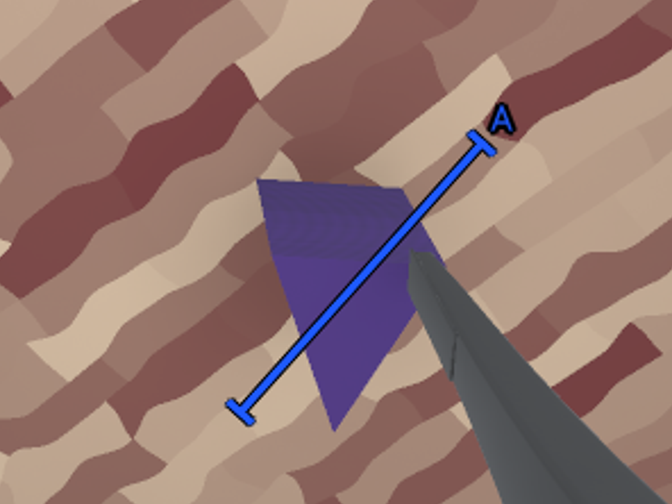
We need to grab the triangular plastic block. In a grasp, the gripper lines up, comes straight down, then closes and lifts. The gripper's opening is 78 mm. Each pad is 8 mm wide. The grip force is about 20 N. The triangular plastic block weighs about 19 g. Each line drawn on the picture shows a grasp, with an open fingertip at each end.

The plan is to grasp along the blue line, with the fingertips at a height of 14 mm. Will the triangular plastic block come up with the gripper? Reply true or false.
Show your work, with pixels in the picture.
Open fingertips: (240, 412) and (481, 143)
Way in: clear.
The fingers overlap it by 20 mm from their tips.
Width at the pads: 37 mm
Once gripped, the pads press on it about 10° from head-on.
Weight: about 19 g
Center of mass: (335, 274), 7 mm horizontally from the middle of where it's gripped
The pads can hold that.
Answer: true
